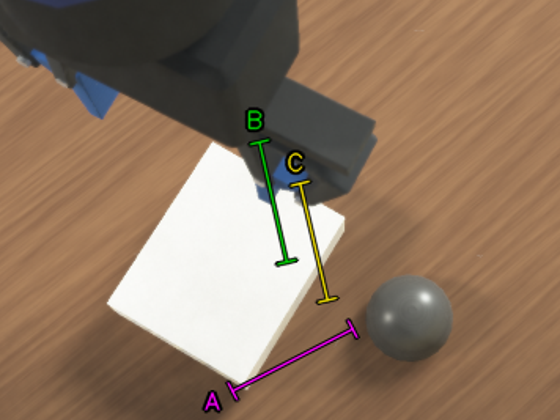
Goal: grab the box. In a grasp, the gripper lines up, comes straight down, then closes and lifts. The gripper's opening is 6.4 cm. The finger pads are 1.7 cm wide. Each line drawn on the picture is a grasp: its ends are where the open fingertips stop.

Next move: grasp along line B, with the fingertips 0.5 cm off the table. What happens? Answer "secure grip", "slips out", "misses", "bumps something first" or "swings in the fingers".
bumps something first
